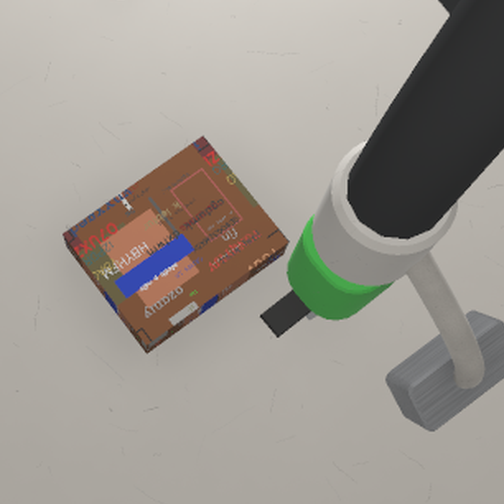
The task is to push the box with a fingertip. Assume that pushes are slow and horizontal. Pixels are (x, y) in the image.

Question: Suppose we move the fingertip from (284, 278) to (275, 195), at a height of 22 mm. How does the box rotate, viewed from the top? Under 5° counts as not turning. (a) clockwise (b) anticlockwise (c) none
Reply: b
